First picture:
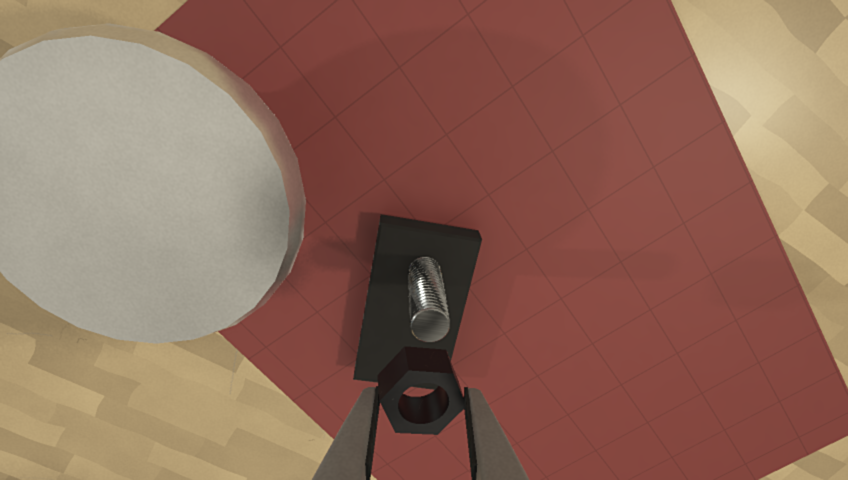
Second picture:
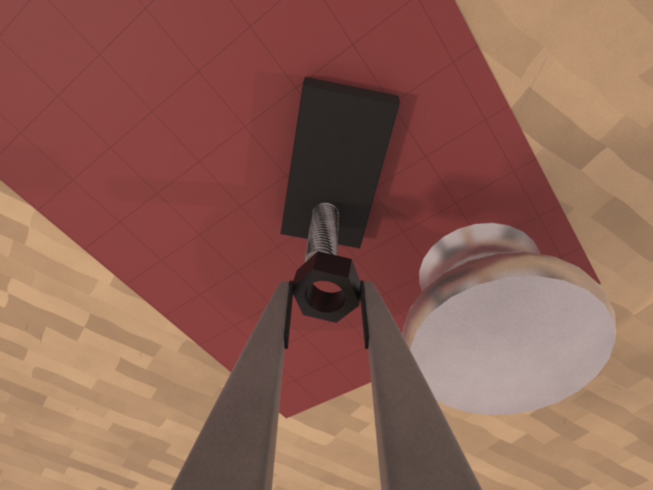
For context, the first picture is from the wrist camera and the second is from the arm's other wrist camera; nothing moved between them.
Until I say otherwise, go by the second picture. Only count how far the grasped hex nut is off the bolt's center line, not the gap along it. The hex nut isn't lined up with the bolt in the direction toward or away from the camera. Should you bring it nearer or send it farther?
Farther
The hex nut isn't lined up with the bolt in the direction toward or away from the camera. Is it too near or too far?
Too near
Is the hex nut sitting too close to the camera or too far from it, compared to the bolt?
Too close
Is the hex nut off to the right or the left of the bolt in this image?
The right
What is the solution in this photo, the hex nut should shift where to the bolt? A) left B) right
A
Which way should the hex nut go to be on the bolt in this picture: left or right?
left
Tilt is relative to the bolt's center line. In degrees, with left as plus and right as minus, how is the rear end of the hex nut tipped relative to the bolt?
+5°
